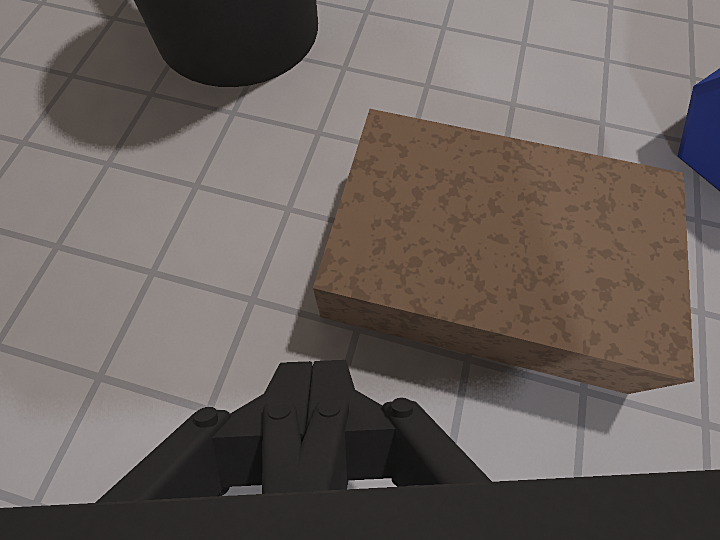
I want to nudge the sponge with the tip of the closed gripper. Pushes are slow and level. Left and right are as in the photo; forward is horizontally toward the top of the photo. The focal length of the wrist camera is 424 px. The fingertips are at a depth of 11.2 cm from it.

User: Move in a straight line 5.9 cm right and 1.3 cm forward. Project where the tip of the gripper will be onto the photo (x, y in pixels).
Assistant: (527, 334)

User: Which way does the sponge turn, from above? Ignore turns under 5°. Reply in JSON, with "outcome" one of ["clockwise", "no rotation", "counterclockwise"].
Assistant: {"outcome": "counterclockwise"}

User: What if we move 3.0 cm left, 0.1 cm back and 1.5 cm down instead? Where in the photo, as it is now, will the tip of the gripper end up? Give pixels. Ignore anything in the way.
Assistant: (216, 391)

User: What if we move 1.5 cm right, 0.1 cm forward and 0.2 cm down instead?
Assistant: (371, 379)

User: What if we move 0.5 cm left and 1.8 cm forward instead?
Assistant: (300, 315)

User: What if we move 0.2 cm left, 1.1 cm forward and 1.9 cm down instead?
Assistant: (314, 354)
